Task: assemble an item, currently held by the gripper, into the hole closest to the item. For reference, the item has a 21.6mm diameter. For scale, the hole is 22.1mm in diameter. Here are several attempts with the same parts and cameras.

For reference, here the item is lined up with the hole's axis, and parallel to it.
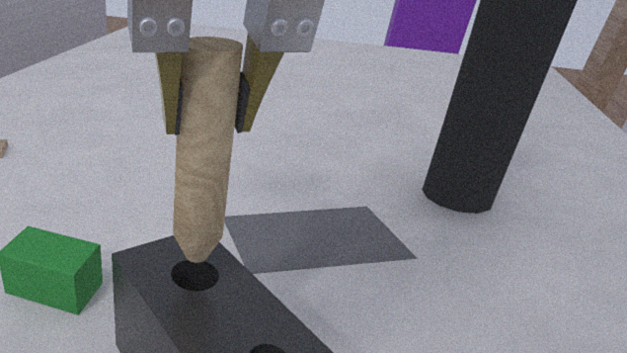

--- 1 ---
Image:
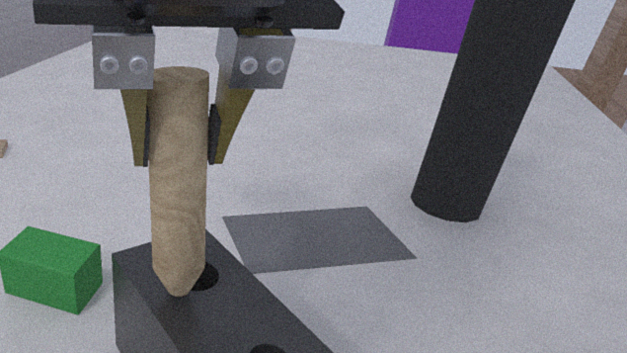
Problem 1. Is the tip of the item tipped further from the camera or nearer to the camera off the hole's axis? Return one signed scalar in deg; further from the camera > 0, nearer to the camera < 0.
-2

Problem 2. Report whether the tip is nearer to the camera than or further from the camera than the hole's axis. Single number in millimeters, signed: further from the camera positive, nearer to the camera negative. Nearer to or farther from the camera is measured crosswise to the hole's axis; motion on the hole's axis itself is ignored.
-14

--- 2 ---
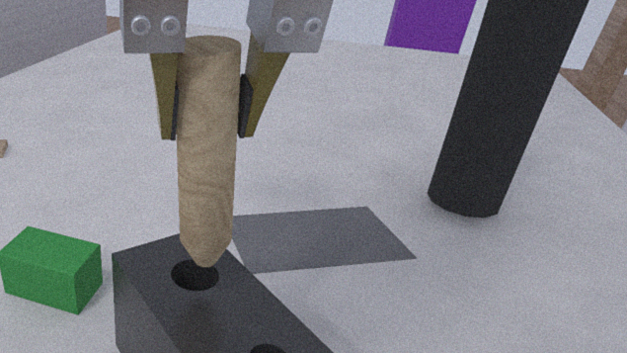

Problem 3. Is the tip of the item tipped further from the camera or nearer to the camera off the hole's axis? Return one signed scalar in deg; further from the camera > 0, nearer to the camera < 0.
4

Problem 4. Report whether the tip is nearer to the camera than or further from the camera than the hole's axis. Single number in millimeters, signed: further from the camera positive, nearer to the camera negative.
-5

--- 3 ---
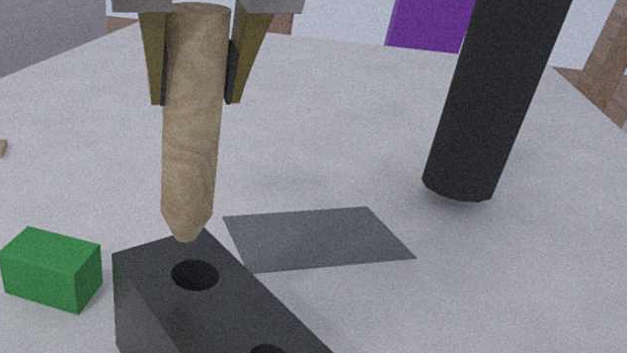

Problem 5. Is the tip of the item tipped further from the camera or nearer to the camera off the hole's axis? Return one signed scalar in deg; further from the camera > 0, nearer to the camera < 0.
1

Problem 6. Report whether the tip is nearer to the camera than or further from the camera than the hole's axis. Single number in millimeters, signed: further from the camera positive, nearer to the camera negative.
-2

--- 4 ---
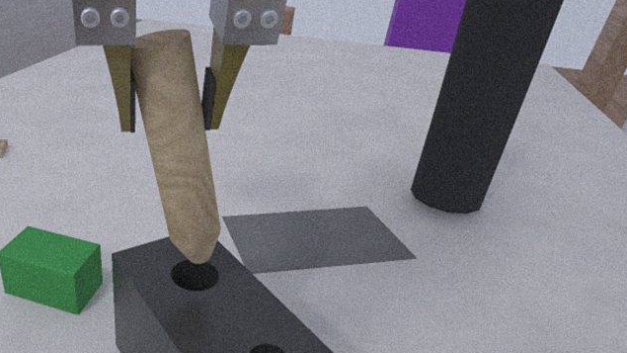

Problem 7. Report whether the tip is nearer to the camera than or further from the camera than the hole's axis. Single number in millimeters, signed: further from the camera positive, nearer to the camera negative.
-6

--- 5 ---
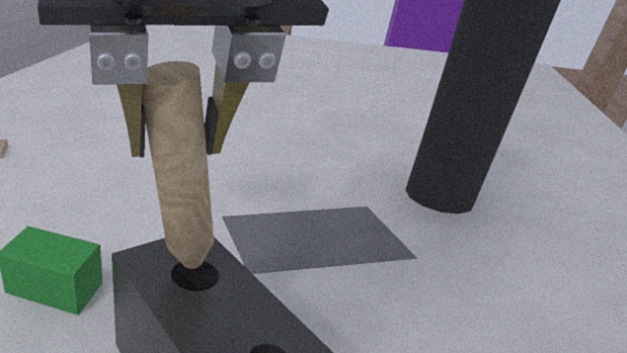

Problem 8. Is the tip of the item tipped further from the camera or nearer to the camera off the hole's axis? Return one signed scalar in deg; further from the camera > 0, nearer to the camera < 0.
6

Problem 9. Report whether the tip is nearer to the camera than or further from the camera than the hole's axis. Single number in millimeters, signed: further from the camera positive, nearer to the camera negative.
7

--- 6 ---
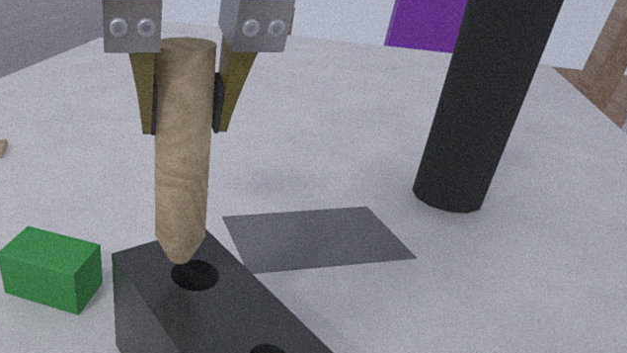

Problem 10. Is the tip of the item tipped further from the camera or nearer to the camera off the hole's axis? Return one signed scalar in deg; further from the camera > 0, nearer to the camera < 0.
-1

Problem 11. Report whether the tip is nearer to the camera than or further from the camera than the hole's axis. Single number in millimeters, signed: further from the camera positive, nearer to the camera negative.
-1

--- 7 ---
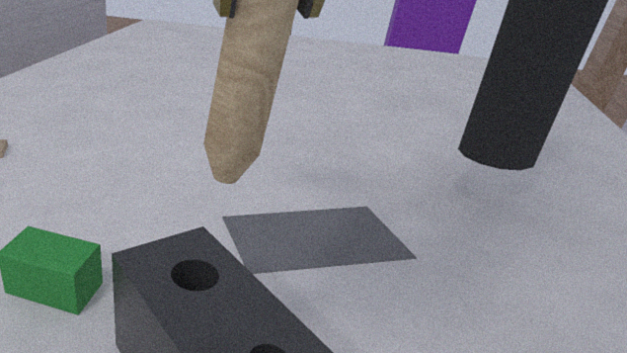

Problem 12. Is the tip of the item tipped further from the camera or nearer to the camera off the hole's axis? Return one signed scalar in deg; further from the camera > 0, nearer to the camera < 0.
-2

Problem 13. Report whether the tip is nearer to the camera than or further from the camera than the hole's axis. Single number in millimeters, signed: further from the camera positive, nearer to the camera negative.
-3
